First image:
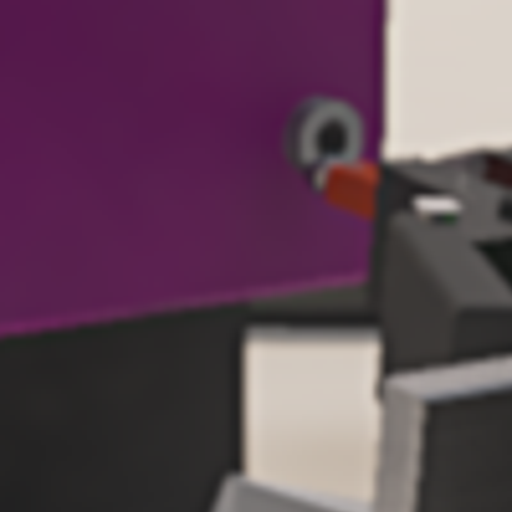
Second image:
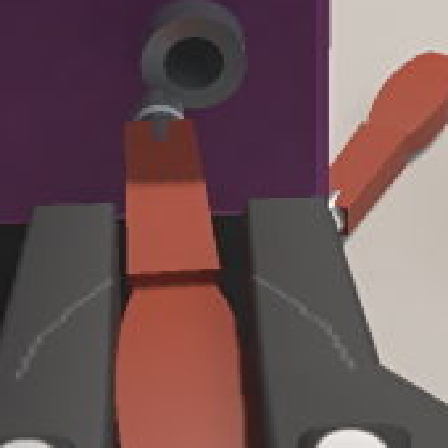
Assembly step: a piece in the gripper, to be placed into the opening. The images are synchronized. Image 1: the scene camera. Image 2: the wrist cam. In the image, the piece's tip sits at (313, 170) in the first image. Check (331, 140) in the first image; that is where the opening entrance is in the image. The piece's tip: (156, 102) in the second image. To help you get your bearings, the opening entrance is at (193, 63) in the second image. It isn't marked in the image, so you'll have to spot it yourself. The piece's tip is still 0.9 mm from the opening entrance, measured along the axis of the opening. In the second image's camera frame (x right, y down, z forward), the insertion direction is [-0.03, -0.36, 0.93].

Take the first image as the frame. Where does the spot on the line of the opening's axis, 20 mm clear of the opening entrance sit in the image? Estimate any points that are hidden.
(440, 166)
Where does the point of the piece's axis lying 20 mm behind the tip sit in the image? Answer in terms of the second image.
(170, 254)
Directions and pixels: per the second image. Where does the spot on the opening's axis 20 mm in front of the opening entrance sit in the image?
(204, 195)
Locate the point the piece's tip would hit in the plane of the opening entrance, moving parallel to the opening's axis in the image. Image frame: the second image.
(155, 97)
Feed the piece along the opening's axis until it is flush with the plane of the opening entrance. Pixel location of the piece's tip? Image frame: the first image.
(308, 169)
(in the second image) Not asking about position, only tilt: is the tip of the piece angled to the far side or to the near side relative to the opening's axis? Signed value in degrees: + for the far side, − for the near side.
-4
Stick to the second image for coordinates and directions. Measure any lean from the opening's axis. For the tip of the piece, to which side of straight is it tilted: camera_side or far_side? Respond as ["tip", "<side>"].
["tip", "camera_side"]
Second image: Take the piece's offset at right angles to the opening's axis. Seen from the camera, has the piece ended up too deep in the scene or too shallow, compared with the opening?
Too deep
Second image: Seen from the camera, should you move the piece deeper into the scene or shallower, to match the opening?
Shallower
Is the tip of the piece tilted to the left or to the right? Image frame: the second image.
The tip is tilted to the left.
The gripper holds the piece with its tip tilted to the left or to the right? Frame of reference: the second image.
The tip is tilted to the left.
